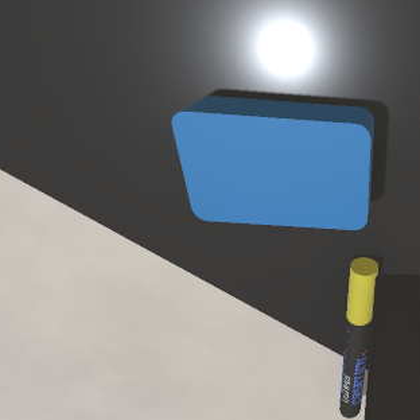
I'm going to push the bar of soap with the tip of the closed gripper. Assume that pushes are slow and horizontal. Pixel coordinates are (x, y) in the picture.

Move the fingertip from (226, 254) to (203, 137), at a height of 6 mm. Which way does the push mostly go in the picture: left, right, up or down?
up

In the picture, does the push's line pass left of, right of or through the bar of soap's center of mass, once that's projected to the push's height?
Left of it

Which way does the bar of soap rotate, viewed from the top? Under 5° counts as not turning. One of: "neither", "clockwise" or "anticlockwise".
clockwise
